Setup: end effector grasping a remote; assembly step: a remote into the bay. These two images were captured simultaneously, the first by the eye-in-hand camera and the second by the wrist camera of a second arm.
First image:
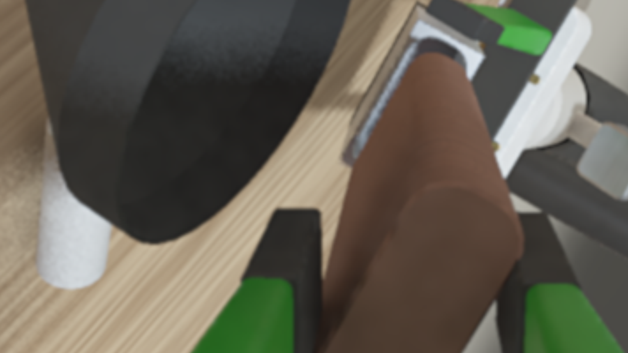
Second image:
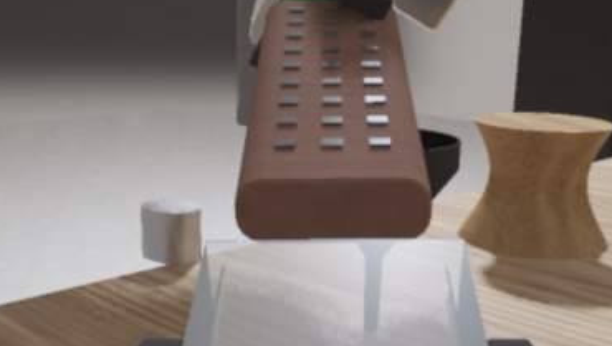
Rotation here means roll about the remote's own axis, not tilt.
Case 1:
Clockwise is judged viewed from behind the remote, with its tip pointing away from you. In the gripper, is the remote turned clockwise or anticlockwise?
Clockwise
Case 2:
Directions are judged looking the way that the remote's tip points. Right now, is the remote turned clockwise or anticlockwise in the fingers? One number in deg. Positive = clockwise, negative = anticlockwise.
+29
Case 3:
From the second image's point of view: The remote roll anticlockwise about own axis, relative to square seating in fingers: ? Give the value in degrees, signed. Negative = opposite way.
+29
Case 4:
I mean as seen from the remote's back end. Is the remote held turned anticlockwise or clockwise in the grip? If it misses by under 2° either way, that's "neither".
Clockwise
